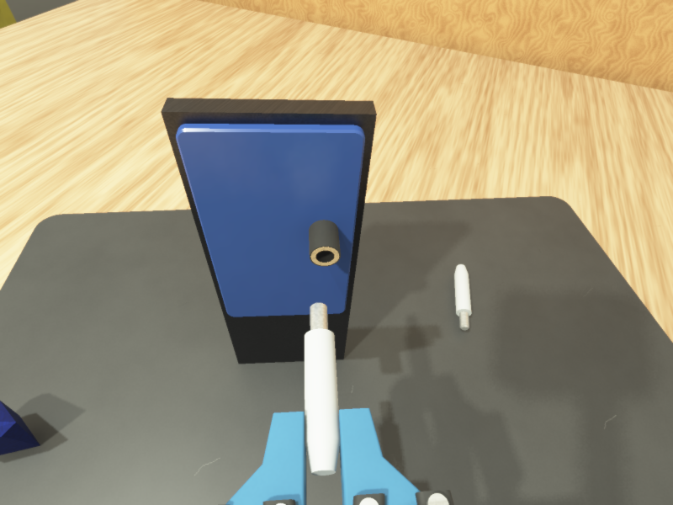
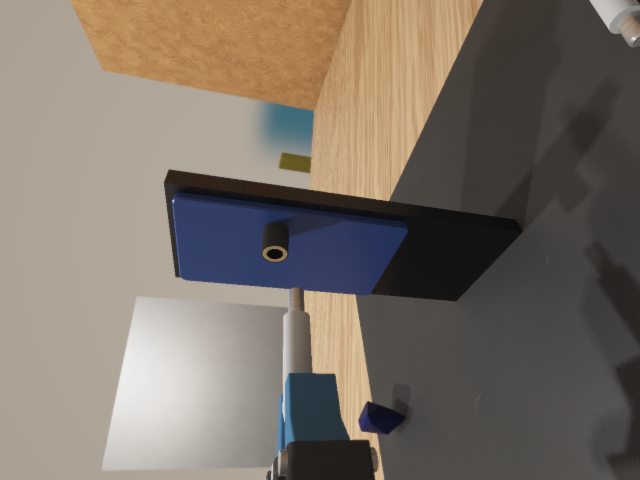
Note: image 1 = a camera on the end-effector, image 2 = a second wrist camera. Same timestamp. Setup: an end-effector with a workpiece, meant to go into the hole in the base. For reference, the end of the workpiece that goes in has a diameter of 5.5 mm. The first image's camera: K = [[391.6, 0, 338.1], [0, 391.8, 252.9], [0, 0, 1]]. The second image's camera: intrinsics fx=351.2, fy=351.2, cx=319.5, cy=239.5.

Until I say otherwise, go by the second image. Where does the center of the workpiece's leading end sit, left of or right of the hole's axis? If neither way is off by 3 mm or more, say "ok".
right
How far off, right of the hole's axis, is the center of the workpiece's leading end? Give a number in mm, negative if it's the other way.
+8.1
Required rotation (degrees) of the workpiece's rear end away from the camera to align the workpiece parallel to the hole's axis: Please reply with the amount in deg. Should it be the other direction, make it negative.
-1
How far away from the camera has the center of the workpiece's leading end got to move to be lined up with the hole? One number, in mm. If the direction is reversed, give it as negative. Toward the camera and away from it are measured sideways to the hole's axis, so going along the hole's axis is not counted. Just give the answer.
-3.8
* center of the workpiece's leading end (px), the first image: (318, 305)
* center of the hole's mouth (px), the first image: (325, 256)
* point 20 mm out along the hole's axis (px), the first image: (328, 307)
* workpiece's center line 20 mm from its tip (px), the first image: (320, 364)
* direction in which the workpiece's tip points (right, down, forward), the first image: [-0.06, -0.76, 0.65]
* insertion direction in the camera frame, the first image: [-0.07, -0.75, 0.66]
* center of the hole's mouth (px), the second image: (274, 254)
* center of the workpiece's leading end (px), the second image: (296, 289)
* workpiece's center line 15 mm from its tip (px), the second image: (296, 327)
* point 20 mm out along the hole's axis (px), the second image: (272, 299)
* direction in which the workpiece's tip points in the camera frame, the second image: [-0.06, -0.76, 0.65]
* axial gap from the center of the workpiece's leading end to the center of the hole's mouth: 13.5 mm
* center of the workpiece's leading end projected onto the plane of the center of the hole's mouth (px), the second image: (296, 260)
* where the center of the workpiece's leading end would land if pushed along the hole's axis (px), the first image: (317, 272)
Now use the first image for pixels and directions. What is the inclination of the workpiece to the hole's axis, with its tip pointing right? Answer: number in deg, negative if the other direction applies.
+1
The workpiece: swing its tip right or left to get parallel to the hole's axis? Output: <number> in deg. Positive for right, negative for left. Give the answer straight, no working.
-1
